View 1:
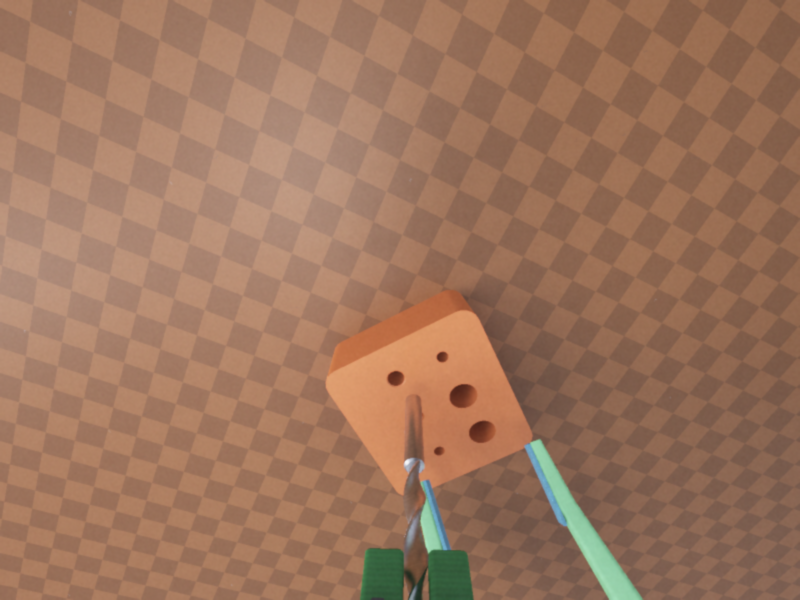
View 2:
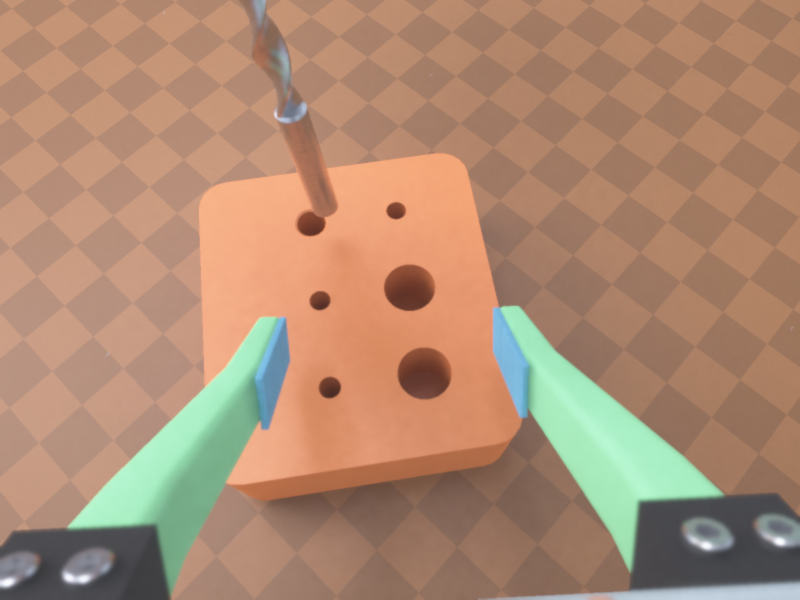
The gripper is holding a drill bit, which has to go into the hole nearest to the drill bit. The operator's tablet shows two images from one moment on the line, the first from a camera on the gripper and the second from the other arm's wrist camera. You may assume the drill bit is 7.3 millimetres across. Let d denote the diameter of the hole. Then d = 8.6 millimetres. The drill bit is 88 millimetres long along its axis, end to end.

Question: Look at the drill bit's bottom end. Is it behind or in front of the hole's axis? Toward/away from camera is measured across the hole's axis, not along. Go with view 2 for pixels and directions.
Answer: in front
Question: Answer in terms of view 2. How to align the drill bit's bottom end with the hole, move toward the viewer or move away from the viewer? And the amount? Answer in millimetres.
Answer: away, 6 mm
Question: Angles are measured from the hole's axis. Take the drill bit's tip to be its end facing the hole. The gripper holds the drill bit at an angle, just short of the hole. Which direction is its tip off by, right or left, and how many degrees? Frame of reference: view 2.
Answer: Right, 4 degrees
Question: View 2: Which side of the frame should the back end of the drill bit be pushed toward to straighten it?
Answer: Right
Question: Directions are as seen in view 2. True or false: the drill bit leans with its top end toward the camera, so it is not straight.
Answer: False
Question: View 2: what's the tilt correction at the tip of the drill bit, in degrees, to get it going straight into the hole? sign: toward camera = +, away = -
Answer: -3°
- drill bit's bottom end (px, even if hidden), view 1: (413, 399)
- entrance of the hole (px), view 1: (396, 379)
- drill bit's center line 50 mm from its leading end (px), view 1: (414, 493)
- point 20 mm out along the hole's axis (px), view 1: (398, 403)
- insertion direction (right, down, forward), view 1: [-0.05, -0.32, 0.95]
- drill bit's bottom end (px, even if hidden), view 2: (325, 207)
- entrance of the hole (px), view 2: (311, 222)
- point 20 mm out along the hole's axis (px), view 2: (300, 184)
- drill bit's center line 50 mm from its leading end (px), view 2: (277, 72)
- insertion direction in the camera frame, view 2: [0.02, 0.40, 0.92]
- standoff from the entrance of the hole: 15 mm
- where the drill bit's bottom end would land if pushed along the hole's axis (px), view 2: (331, 234)
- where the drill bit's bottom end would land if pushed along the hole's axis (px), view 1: (410, 381)
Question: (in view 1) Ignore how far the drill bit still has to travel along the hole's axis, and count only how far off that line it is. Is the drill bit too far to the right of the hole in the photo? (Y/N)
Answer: Y
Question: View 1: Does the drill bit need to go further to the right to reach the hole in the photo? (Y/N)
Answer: N
